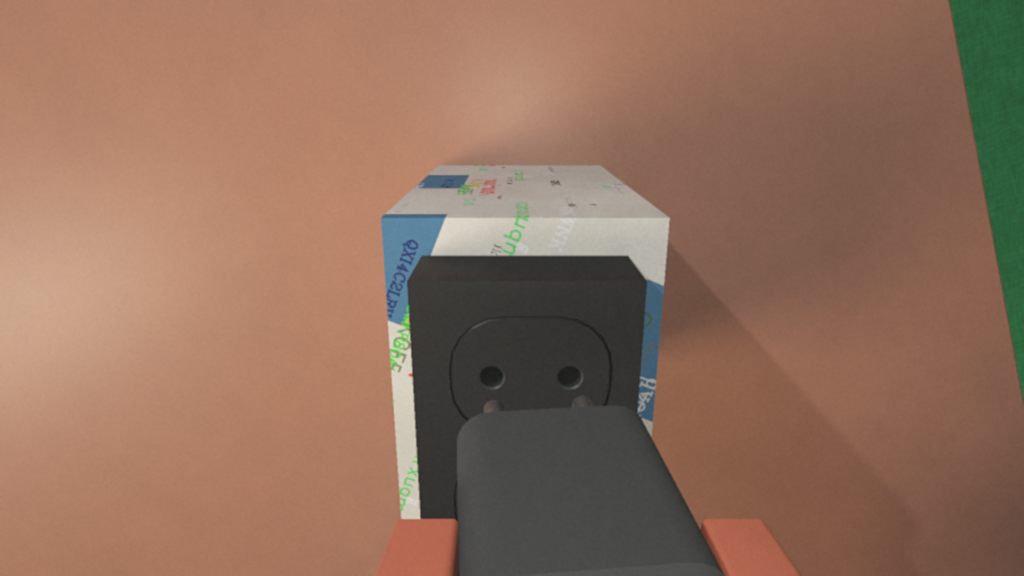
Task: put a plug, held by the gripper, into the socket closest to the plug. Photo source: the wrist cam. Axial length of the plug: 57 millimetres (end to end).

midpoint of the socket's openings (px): (530, 377)
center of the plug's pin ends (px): (537, 405)
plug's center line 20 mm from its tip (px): (552, 464)
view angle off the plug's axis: 33°
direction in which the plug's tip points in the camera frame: [-0.10, -0.36, 0.93]
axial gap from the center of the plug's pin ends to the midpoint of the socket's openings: 16.7 mm
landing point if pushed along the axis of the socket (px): (535, 371)
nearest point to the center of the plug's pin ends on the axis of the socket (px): (533, 412)
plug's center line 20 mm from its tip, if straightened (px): (542, 459)

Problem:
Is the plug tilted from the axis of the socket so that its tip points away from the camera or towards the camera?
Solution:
towards

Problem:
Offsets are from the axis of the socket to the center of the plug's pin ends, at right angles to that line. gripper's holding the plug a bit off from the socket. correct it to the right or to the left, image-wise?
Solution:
to the left

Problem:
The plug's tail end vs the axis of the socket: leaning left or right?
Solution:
right

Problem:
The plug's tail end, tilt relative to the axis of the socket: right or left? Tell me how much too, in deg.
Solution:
5° right

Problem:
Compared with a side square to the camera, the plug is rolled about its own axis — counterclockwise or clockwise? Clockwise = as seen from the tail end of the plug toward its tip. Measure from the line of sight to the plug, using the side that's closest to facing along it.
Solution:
clockwise

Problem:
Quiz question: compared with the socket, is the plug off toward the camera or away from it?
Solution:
Toward it

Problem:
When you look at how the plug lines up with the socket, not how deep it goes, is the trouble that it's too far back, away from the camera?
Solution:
No
